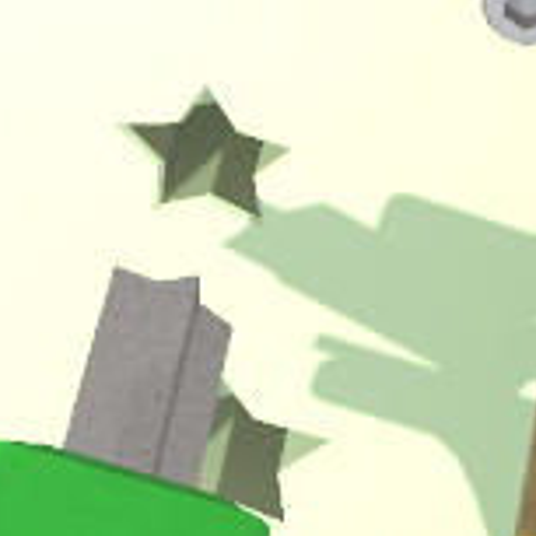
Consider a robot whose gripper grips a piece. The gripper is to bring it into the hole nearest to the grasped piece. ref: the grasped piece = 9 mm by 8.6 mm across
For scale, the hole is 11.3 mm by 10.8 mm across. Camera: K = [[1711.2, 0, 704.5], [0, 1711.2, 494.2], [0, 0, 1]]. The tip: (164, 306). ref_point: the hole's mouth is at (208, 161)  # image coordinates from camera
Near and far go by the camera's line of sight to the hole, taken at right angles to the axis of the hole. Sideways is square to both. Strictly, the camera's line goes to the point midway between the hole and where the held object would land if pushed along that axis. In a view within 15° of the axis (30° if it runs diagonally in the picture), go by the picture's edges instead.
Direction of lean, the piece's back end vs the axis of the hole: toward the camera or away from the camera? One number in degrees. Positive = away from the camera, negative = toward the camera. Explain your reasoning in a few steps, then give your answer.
If it were straight, the piece would be seen about 44° from end-on
It's seen about 53° from end-on
Its back end leans 53 - 44 = 9° away from the camera, so its tip points toward the camera
Final answer: 9
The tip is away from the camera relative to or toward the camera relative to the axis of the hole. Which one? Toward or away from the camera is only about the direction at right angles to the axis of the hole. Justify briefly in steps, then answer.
Tip at (164, 306), hole at (208, 161)
Gap along the axis ≈ 10.8 mm
Pushed straight in, it lands at (194, 207)
Its miss has a component of 48.5 px away from the camera
Scale that way ≈ 10.7 px/mm
Offset = 48.5 / 10.7 = 4.5 mm
Final answer: Away
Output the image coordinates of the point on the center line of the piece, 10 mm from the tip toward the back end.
(134, 424)
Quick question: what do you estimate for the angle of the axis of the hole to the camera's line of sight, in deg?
39°
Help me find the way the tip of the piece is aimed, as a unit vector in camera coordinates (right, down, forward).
[0.02, -0.83, 0.55]
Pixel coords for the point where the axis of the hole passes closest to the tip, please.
(179, 259)
